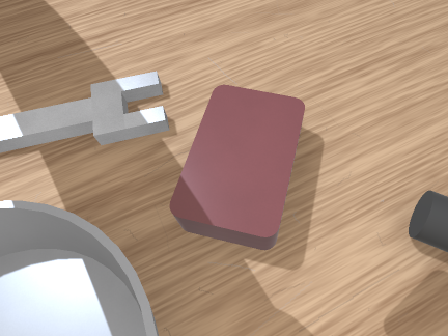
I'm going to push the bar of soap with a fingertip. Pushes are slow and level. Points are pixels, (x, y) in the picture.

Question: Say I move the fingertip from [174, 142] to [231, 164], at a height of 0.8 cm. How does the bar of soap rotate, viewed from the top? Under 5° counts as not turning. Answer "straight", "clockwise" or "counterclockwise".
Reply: straight
